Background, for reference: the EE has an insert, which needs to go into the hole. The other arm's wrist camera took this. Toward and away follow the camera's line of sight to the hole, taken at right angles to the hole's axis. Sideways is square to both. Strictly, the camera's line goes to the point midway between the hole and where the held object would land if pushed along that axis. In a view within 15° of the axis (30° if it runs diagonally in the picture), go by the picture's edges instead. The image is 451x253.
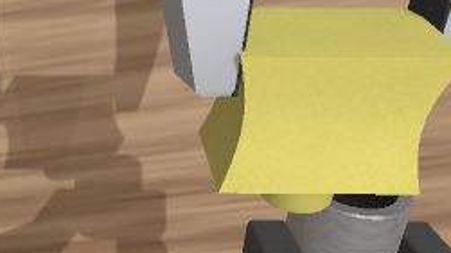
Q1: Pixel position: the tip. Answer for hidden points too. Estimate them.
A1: [293, 192]

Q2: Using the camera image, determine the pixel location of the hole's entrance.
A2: [354, 185]

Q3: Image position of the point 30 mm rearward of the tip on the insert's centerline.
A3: [328, 46]

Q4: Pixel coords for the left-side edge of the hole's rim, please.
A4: [315, 176]

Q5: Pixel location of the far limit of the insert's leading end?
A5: [299, 174]

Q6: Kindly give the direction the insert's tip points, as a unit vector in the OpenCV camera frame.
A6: [0.01, 0.84, 0.54]

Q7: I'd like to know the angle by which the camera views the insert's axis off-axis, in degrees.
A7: 55.5 degrees

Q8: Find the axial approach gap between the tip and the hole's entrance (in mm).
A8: 1 mm

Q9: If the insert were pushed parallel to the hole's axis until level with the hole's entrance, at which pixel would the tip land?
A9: [292, 194]

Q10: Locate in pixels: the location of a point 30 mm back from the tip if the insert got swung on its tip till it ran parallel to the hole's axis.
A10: [328, 42]

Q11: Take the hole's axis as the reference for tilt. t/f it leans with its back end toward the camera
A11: true

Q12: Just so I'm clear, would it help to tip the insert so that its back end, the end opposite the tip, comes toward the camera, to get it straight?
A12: No

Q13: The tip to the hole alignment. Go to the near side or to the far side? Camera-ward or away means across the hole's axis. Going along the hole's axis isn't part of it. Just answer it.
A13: far side

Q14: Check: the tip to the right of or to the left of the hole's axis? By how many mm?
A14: left, 10 mm

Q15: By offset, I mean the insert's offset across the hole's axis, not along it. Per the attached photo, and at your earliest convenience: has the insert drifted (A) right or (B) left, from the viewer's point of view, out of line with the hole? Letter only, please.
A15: B

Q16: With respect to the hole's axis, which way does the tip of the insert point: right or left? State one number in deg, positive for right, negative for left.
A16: -0.6
